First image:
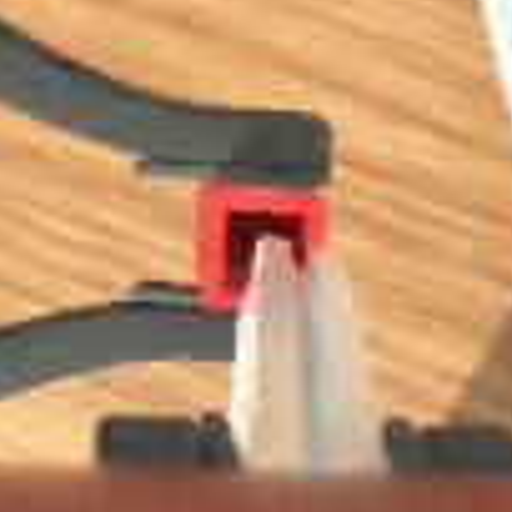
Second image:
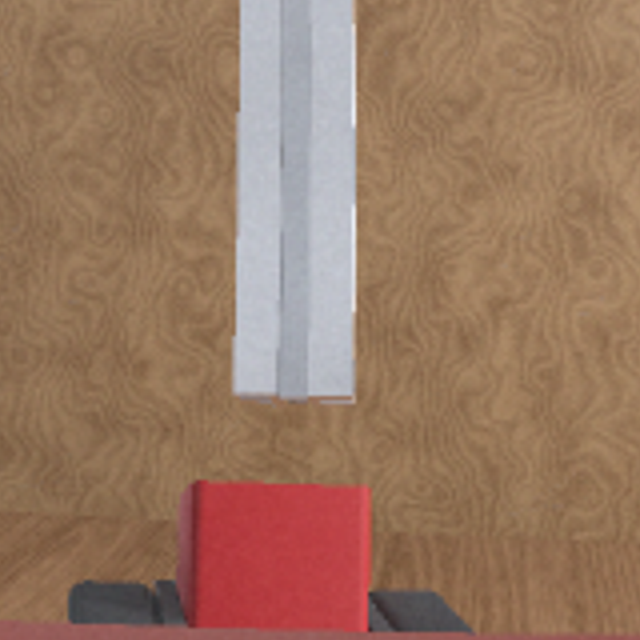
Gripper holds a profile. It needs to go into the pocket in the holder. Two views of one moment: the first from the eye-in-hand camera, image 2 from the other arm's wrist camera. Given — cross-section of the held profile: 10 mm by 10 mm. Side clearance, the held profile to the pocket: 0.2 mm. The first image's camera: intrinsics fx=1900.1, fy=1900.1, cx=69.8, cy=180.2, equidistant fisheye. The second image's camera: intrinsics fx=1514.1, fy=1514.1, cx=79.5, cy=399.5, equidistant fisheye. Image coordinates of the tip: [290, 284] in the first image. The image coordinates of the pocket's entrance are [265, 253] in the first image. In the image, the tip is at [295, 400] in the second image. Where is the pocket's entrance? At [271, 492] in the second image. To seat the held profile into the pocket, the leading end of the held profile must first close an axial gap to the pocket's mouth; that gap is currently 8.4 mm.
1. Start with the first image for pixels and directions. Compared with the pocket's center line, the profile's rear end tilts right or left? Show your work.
Tip at [290, 284]
50 mm back along its center line: [295, 370]
If it were straight, that would be at [330, 374]
The difference has a component of 35.5 px left
At about 10.54 px/mm, that's 35.5 / 10.54 = 3.4 mm
Its rear end leans asin(3.4 / 50) = 4° that way, so its tip points right
So: Left
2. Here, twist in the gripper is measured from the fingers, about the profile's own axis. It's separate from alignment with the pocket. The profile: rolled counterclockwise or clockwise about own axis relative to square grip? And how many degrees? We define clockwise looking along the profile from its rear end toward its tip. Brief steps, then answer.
Across its tip, its midline runs from [250, 273] to [330, 294]
Square in the fingers, that would run from [249, 282] to [332, 286]
So it's rolled about 12° clockwise
So: Clockwise, 12°
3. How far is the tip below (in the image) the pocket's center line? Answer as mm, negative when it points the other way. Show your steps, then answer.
Tip at [290, 284], pocket at [265, 253]
Gap along the axis ≈ 8.4 mm
Pushed straight in, it lands at [285, 272]
Its miss has a component of 19.8 px toward the bottom of the picture
Scale that way ≈ 7.94 px/mm
Offset = 19.8 / 7.94 = 2.5 mm
So: +2.5
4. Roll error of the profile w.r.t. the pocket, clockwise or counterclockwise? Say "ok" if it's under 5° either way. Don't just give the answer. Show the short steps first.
Across its tip, its midline runs from [250, 273] to [330, 294]
Matched to the pocket, that would run from [249, 282] to [332, 286]
So it's rolled about 12° clockwise
So: Clockwise
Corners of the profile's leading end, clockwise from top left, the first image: [261, 233], [341, 255], [319, 334], [240, 313]
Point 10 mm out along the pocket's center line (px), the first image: [270, 265]
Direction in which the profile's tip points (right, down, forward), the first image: [0.11, -0.11, 0.99]
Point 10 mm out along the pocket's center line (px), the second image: [273, 376]
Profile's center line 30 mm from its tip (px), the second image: [299, 71]
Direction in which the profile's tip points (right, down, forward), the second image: [-0.03, 1.00, -0.09]
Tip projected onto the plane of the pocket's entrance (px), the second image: [293, 496]
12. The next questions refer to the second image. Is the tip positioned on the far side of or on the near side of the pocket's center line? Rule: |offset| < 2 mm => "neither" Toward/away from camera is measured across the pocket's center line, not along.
Far side
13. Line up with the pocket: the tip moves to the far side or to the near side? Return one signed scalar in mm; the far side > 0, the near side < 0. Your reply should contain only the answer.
-3.0
